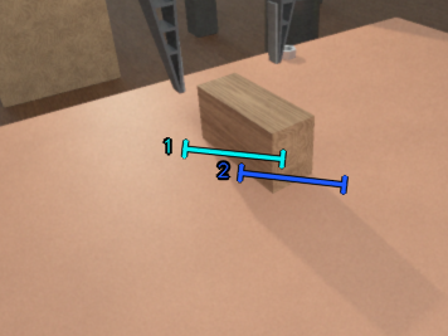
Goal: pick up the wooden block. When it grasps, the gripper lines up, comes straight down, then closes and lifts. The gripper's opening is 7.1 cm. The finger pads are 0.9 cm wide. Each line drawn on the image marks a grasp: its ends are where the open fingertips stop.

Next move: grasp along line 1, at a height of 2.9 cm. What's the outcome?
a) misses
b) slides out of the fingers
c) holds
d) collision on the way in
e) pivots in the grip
d
